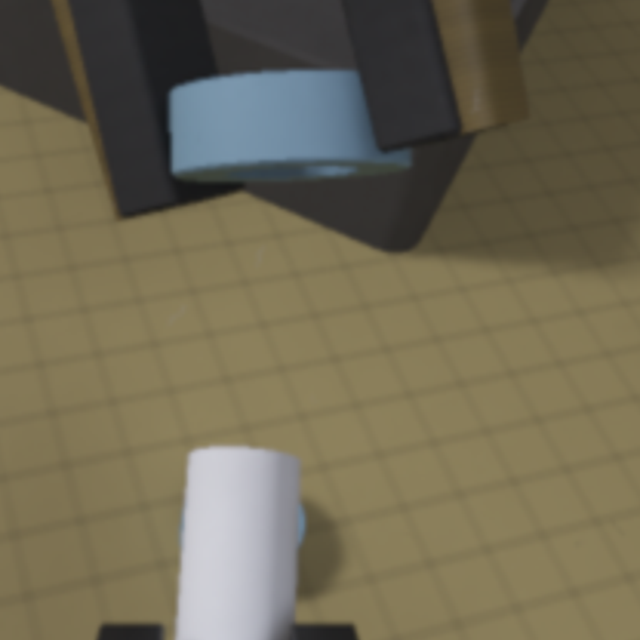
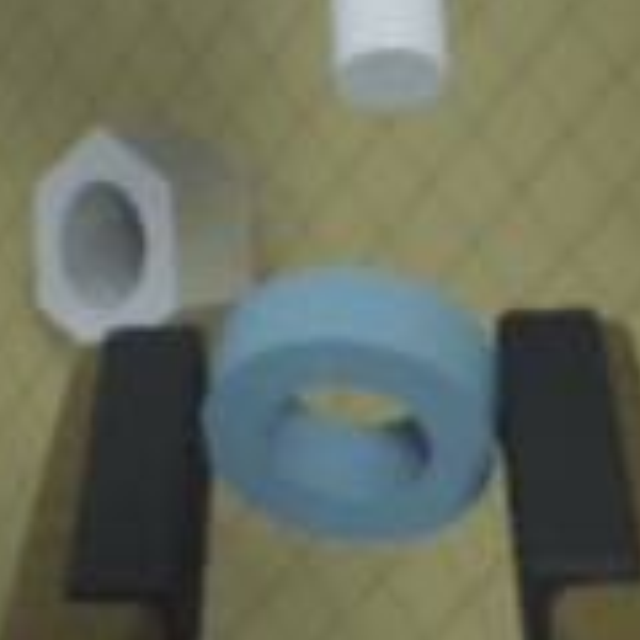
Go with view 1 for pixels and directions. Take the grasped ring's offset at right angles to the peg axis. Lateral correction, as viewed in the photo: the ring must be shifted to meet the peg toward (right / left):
Left

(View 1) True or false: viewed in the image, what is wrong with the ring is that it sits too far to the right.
True

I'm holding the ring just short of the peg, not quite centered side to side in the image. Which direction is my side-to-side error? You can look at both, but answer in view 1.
Rightward.

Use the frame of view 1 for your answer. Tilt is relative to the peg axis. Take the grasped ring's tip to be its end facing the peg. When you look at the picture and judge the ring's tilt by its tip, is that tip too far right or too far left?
The tip is too far right.

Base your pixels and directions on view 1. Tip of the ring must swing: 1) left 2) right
1

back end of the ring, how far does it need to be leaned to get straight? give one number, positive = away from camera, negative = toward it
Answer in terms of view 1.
+19°

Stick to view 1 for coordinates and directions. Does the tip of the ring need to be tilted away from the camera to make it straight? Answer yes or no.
no

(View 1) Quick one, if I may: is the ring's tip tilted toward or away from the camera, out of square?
Away

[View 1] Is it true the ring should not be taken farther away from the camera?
No

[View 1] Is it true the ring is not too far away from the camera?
Yes
